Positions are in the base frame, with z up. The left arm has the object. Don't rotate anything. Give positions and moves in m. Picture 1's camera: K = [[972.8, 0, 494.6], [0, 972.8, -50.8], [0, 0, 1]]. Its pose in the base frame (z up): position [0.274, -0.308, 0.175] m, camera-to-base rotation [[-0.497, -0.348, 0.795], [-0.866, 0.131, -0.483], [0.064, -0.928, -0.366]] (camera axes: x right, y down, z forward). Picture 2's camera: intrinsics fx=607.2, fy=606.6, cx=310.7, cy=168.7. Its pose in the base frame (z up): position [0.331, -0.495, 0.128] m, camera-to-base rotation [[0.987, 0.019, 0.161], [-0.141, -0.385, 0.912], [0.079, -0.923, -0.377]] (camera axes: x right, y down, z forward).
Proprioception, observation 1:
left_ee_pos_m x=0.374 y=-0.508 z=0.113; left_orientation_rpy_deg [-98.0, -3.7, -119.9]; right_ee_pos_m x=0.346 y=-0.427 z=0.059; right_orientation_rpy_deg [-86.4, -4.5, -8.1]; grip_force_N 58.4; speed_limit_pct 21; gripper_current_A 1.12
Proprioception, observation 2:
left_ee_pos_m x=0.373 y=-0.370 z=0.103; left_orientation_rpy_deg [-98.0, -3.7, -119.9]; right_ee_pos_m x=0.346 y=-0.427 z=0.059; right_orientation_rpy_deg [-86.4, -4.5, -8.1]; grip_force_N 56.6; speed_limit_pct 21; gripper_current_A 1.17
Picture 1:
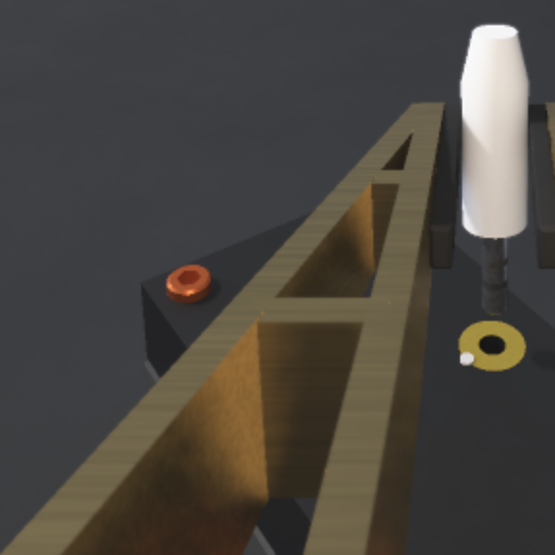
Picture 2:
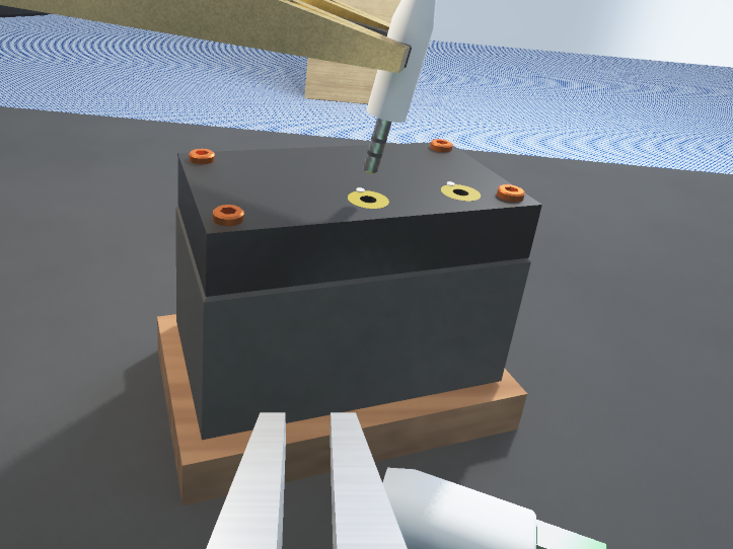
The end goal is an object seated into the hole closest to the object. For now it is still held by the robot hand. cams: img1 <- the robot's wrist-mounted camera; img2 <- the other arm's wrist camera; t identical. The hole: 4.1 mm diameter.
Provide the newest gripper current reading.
1.17 A

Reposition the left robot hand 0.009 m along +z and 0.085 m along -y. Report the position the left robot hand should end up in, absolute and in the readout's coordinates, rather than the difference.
x=0.373 y=-0.455 z=0.112
